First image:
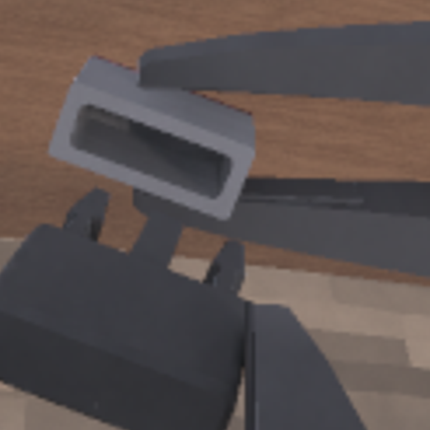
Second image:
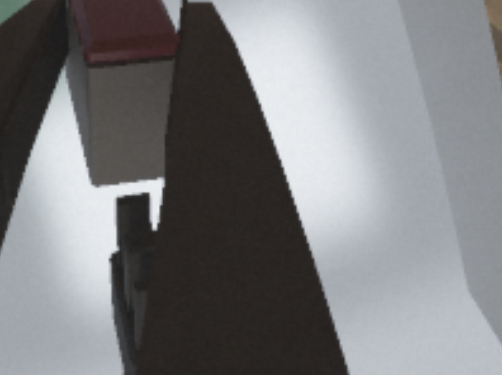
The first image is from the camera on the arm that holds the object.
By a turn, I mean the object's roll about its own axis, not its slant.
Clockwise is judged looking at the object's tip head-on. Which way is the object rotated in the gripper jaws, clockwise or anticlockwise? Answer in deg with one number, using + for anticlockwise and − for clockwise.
20
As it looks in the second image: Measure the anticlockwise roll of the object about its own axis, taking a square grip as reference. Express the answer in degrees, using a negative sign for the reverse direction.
20
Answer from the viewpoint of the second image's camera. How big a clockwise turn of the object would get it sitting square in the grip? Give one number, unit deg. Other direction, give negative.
20
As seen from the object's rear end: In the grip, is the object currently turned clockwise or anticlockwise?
Clockwise
